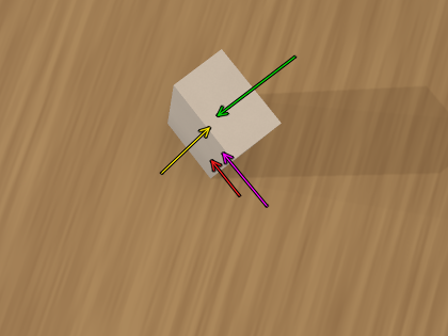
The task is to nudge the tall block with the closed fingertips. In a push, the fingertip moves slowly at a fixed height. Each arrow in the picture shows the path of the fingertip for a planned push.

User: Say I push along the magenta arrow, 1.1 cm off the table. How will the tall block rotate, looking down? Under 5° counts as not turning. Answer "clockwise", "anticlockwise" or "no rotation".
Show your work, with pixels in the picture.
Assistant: The push goes from (266, 206) to (223, 153).
In the picture, it goes mostly up.
The center of mass is at (215, 123). Projected to the push's height, it's at (208, 134).
The push's line passes through the center of mass.
Pushing up, through the center of mass, slides it with almost no turn.
Answer: no rotation
